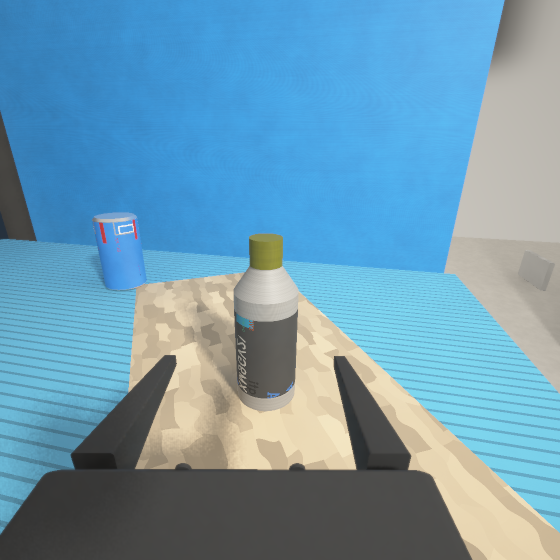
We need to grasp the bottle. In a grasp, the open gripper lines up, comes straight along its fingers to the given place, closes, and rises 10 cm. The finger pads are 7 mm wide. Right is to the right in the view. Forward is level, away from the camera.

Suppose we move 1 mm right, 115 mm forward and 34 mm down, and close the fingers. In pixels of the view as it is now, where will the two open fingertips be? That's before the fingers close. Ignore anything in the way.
(221, 313) and (311, 313)

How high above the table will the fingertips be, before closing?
88 mm

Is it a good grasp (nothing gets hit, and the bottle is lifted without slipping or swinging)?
Yes
